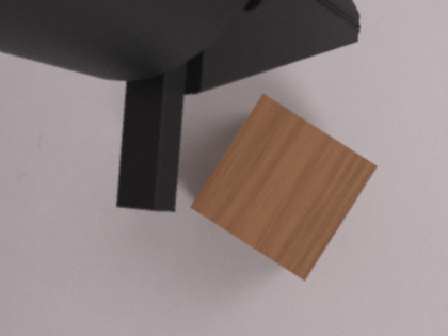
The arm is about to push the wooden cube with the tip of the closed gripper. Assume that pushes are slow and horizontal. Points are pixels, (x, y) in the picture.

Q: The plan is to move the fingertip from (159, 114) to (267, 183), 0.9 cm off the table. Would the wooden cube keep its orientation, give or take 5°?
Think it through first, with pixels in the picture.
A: In the picture, it goes mostly right.
The center of mass is at (277, 187).
The push's line passes through the center of mass.
Pushing right, through the center of mass, slides it with almost no turn.
Answer: Yes
